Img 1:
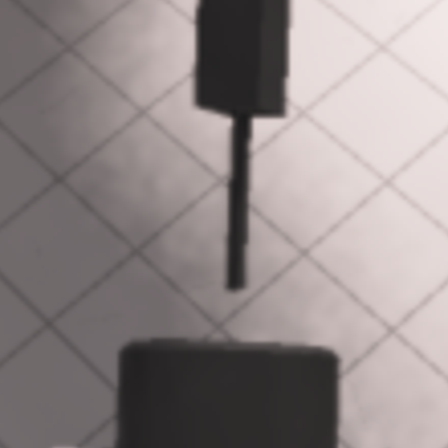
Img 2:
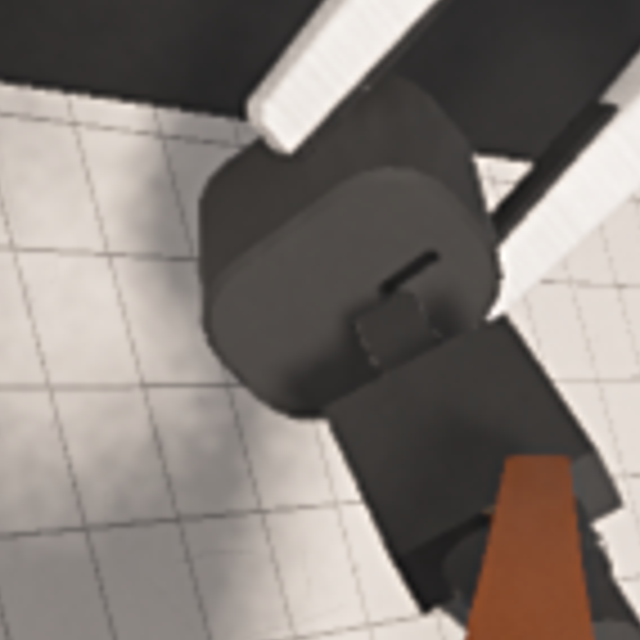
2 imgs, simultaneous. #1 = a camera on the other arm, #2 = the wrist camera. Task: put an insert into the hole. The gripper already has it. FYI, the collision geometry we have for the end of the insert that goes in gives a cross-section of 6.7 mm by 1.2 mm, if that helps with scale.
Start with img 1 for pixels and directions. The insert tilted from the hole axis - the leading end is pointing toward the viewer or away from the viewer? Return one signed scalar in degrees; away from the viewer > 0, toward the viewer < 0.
10
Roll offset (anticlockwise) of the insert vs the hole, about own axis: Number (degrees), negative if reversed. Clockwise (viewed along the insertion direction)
-13
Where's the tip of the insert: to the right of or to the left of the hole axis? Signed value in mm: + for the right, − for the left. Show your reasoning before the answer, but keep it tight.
Leading end at [235, 290], hole at [220, 346]
Gap along the axis ≈ 6.0 mm
Pushed straight in, it lands at [233, 349]
Its miss has a component of 12.4 px to the right
Scale that way ≈ 10.1 px/mm
Offset = 12.4 / 10.1 = 1.2 mm
So: 1.2
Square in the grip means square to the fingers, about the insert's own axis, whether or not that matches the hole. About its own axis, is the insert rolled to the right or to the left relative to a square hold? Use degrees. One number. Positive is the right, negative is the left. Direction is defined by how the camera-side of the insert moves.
22
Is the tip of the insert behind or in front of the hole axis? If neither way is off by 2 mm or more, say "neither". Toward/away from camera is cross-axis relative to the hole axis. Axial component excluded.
Behind
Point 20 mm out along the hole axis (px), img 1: [228, 147]
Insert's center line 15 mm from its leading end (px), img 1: [241, 140]
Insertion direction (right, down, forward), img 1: [-0.05, 1.00, -0.09]
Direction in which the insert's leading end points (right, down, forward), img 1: [-0.03, 1.00, 0.09]
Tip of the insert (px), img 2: [383, 309]
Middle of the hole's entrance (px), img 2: [408, 273]
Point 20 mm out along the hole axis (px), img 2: [428, 377]
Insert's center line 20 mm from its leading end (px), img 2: [432, 396]
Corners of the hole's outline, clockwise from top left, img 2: [377, 288], [431, 249], [440, 259], [386, 298]
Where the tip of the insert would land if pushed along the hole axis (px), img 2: [379, 279]
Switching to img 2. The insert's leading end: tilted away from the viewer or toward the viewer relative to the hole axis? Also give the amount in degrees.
4 degrees away
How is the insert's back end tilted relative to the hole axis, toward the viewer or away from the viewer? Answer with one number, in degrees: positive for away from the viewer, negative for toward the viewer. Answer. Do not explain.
-4
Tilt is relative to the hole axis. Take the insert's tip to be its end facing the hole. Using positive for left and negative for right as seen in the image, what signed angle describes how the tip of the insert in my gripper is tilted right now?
9°
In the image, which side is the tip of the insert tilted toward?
Left
